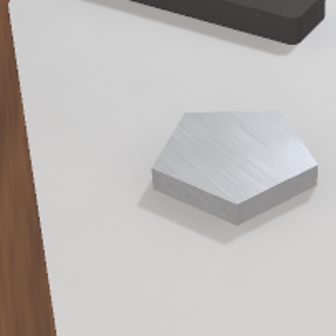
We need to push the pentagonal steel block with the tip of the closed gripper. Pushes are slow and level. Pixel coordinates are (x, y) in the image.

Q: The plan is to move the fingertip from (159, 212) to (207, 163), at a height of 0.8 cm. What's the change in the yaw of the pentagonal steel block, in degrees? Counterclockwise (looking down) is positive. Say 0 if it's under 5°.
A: -10
